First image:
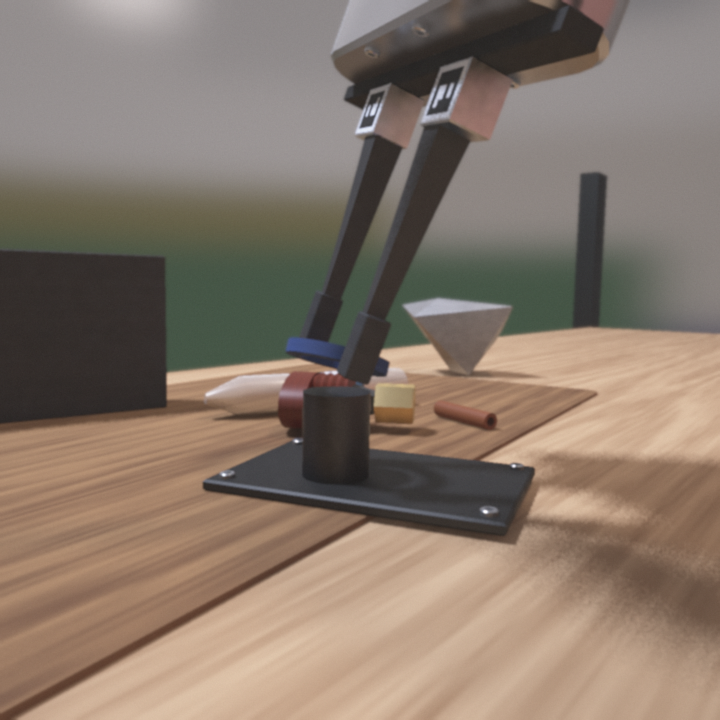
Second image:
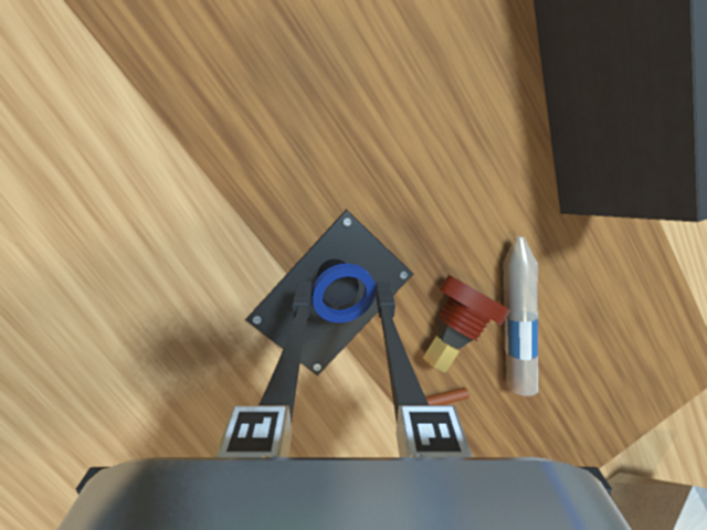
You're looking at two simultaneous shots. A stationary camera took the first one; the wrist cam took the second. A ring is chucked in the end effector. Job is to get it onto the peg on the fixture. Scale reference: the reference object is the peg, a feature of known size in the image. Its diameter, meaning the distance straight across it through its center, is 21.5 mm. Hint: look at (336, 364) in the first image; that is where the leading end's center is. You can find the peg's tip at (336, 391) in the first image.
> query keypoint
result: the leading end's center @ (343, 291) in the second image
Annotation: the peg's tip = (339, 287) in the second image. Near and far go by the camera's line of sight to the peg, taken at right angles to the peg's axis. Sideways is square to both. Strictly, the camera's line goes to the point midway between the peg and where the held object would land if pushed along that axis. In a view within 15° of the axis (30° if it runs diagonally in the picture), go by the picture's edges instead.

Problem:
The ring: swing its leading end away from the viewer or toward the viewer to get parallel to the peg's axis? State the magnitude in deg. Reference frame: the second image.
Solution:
away, 17.3°
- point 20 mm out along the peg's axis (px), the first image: (337, 328)
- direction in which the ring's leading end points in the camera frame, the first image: [-0.23, 0.97, -0.11]
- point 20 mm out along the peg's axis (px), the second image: (344, 298)
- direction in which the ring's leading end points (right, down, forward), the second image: [-0.25, -0.44, 0.86]
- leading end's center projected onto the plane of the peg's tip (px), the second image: (340, 287)
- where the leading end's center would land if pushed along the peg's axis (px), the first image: (335, 390)
